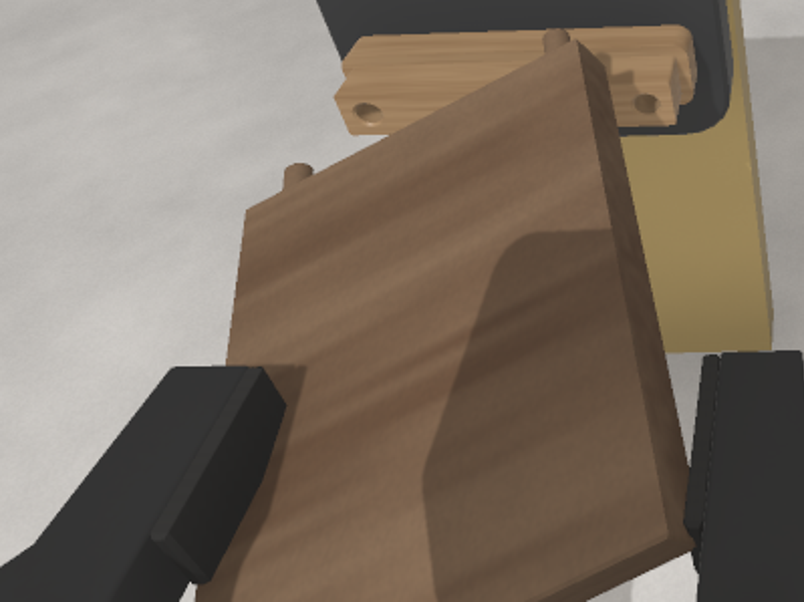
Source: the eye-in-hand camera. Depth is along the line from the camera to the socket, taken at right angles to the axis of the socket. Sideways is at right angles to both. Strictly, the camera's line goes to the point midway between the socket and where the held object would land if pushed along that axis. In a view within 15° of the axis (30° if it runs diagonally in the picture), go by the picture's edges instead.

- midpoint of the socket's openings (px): (506, 110)
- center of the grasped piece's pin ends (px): (426, 102)
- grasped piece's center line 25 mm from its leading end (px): (430, 243)
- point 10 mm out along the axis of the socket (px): (487, 153)
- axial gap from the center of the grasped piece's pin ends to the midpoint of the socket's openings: 5.3 mm
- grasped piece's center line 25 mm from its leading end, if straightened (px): (356, 226)
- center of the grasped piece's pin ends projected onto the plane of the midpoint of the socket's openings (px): (438, 80)

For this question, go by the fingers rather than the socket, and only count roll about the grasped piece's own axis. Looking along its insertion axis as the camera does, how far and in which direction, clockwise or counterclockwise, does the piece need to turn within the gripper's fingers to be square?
It needs to turn 18° clockwise in the fingers.

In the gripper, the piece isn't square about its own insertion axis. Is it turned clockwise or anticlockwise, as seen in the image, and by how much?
anticlockwise, 18°

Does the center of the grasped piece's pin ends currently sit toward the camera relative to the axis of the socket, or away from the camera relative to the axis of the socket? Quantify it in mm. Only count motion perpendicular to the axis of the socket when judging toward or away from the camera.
0.4 mm toward

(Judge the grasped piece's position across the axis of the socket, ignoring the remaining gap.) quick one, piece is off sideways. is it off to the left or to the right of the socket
to the left

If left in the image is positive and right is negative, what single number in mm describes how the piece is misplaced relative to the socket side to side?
+11.4 mm

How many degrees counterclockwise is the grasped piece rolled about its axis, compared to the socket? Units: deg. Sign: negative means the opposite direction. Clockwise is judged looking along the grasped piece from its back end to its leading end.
21

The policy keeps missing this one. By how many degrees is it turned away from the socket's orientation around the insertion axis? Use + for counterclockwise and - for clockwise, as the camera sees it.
21°

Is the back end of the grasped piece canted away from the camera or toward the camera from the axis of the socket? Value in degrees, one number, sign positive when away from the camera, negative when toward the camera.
1
